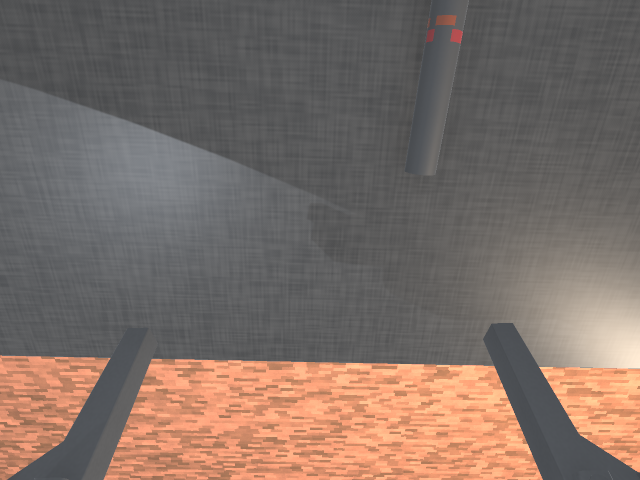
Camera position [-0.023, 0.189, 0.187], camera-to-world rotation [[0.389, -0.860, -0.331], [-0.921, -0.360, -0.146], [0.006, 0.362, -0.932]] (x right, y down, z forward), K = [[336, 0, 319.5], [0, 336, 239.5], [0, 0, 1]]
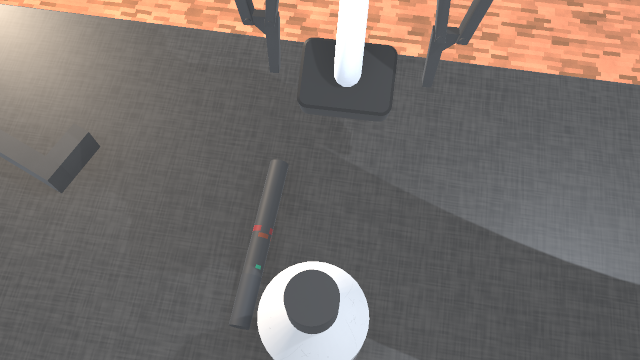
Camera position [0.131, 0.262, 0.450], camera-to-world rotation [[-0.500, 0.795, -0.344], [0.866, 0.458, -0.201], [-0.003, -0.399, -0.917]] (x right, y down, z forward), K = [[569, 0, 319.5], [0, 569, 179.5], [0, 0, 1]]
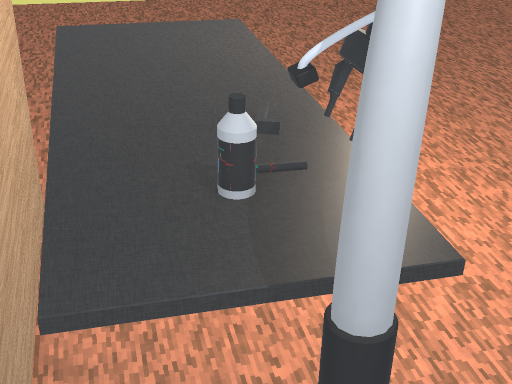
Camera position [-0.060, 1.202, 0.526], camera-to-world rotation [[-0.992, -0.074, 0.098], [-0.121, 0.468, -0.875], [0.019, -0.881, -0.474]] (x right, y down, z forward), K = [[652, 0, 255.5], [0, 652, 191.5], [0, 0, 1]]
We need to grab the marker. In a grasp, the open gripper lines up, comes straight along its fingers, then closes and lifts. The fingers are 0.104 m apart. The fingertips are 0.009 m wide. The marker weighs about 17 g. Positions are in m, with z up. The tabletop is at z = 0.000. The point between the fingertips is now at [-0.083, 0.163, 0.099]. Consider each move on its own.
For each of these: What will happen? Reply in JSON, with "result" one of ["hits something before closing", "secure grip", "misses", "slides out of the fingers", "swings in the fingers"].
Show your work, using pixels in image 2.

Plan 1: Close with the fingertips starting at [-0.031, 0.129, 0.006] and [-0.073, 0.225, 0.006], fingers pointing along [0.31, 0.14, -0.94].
Open fingertips: [281, 164] and [402, 177]
Their height above the table: 0.006 m
Way in: a finger hits the marker at [278, 159].
Answer: {"result": "hits something before closing"}

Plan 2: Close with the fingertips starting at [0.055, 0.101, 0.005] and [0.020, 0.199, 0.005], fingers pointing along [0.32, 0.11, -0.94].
Open fingertips: [197, 232] and [321, 254]
Their height above the table: 0.005 m
Way in: clear.
The fingers overlap it by 0.013 m from their tips.
Width at the pads: 0.015 m
Once gripped, the pads press on it head-on.
Weight: about 17 g
Center of mass: [260, 240]
The pads can hold that.
Answer: {"result": "secure grip"}

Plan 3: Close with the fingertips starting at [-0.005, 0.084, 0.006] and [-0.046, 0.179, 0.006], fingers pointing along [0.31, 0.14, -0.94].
Open fingertips: [220, 165] and [340, 177]
Their height above the table: 0.006 m
Way in: clear.
The fingers overlap it by 0.012 m from their tips.
Width at the pads: 0.016 m
Once gripped, the pads press on it about 5° from head-on.
Weight: about 17 g
Center of mass: [260, 240]
The pads can hold that.
Answer: {"result": "secure grip"}
